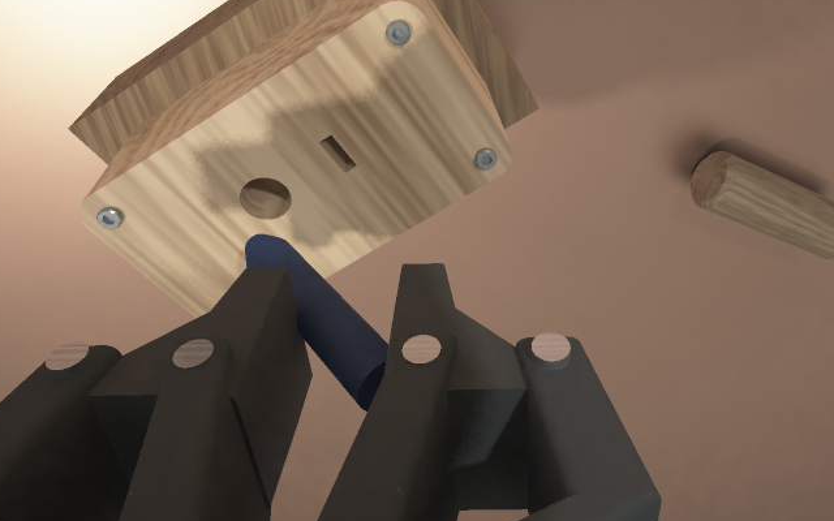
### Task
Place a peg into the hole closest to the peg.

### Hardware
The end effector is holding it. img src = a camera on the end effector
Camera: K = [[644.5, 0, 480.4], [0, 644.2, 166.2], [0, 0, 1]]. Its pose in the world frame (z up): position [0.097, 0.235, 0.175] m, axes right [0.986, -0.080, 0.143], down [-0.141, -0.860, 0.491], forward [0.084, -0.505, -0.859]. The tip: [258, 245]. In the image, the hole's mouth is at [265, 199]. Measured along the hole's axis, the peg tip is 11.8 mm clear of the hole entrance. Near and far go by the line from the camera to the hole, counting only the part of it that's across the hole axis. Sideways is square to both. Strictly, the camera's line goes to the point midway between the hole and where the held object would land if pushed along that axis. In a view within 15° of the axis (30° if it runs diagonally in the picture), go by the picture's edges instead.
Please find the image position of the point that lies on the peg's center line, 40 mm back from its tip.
[373, 373]
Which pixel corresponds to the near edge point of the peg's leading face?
[259, 233]
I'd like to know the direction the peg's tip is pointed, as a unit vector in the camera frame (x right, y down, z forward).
[-0.64, -0.37, 0.68]
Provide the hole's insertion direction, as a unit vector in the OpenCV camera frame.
[-0.14, -0.49, 0.86]
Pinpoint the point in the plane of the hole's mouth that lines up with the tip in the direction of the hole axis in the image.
[267, 210]
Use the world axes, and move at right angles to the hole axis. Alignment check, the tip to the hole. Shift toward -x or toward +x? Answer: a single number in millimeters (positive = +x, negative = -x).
0
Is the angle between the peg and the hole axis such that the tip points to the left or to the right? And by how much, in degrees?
Left, 29°
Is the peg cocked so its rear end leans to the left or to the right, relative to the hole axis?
Right
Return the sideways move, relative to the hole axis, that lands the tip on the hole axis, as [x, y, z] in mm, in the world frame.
[0.4, 2.6, 0.0]
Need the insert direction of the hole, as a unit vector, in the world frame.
[0.00, 0.00, -1.00]
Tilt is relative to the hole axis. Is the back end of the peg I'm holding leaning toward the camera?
Yes.
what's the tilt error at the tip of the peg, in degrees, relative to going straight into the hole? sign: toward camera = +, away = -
-13°
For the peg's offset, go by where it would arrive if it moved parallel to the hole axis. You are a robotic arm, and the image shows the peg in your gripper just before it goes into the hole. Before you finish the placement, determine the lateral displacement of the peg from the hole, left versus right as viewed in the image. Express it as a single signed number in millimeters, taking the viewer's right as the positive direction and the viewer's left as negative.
+1 mm
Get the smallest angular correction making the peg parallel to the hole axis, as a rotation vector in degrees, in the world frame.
[-1, -32, 0]
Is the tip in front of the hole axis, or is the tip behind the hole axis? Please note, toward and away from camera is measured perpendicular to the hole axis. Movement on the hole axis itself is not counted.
Behind
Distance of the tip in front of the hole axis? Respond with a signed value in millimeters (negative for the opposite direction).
-3
